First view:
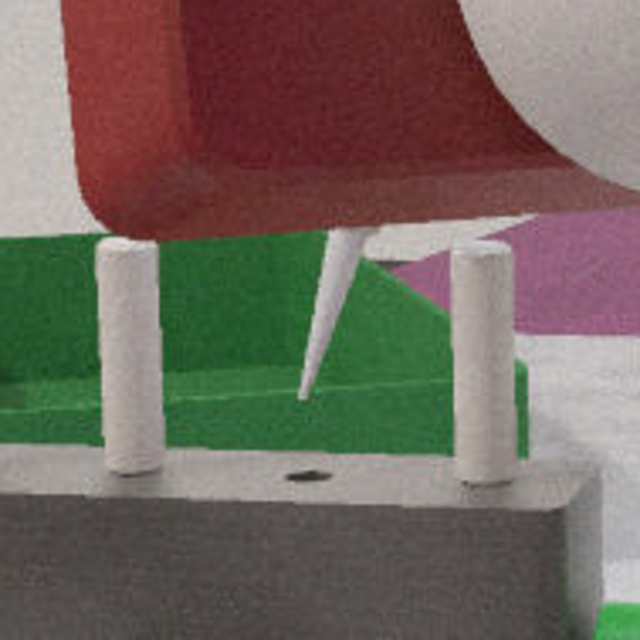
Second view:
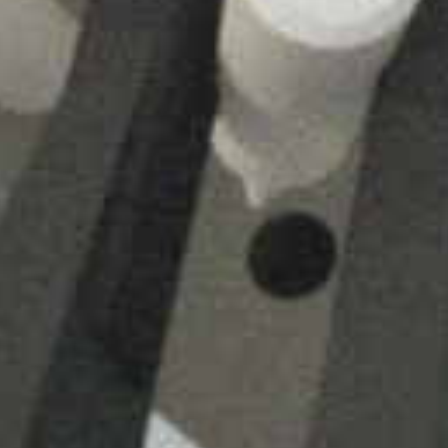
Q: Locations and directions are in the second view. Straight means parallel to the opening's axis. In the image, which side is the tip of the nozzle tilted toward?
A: Left
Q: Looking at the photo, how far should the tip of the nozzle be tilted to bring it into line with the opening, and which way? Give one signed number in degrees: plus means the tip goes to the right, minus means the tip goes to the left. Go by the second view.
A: 18.0°
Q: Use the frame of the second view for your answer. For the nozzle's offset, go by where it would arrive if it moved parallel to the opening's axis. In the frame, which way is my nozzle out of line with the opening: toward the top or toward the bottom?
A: top
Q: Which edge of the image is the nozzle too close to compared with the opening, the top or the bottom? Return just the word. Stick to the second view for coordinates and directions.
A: top
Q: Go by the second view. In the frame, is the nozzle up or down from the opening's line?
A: It's up from the line in the frame.
